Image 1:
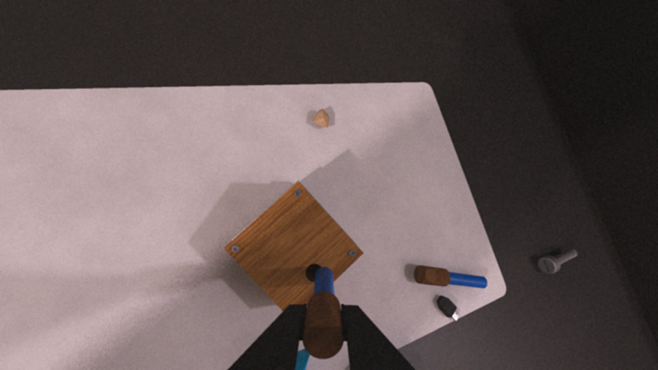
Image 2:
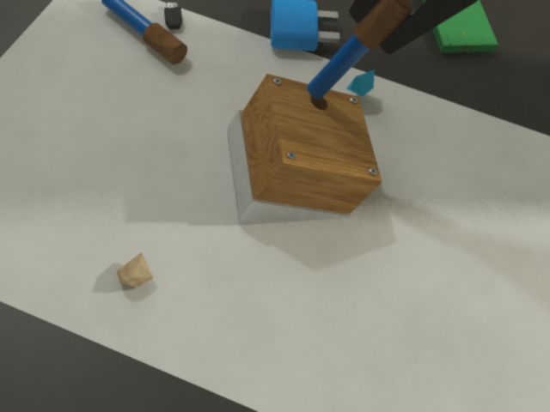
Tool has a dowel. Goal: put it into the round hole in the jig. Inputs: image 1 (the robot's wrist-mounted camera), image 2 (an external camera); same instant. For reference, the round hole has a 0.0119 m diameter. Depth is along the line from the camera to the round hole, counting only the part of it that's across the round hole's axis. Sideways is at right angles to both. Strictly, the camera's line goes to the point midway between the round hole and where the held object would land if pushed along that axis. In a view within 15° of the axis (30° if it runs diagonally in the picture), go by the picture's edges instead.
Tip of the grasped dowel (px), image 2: (314,91)
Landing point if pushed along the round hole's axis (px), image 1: (323,274)
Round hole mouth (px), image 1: (314,272)
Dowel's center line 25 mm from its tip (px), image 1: (323,289)
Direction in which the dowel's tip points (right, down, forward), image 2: [-0.54, 0.50, 0.68]
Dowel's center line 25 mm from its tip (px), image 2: (340,64)
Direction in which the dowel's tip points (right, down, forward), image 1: [-0.01, -0.02, 1.00]
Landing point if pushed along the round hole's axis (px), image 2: (312,94)
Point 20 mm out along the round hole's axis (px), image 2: (336,79)
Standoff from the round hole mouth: 2.6 mm

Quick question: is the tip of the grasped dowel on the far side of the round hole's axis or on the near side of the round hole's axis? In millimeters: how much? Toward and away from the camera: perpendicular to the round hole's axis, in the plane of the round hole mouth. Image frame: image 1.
2.8 mm to the far side

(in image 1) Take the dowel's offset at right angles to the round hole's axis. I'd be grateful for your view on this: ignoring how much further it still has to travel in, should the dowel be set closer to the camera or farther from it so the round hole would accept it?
closer

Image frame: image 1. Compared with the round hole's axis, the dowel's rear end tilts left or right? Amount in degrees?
6 deg left

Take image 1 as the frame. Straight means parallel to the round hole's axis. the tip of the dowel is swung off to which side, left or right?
right

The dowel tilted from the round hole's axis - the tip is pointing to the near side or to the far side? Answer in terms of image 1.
Near side

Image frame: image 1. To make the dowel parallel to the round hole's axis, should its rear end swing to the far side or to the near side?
Near side
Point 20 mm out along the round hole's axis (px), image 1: (316,281)
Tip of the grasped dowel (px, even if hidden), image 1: (324,275)
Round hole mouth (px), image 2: (319,102)

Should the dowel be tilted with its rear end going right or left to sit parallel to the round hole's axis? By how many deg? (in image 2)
6 deg left

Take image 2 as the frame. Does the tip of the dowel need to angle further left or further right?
Further right
